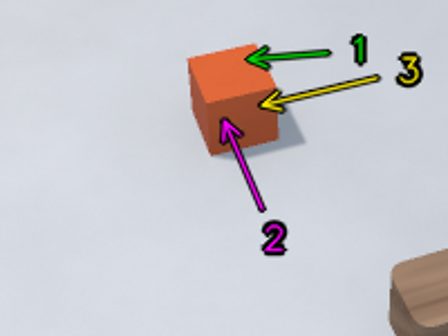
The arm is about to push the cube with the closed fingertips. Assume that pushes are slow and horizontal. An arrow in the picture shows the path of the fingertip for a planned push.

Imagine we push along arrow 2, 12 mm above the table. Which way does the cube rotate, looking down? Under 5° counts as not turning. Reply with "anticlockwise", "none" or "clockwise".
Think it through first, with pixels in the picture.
The push goes from (262, 209) to (224, 121).
In the picture, it goes mostly up.
The center of mass is at (233, 99).
The push's line passes left of the center of mass.
Pushing up, left of the center of mass, turns it clockwise.
Answer: clockwise
